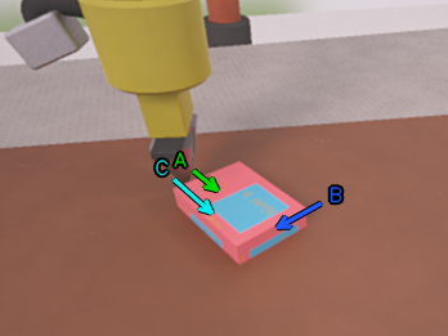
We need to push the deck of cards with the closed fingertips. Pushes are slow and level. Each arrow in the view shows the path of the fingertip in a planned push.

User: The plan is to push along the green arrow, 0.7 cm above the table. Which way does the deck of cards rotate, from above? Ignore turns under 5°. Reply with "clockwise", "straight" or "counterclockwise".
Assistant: straight
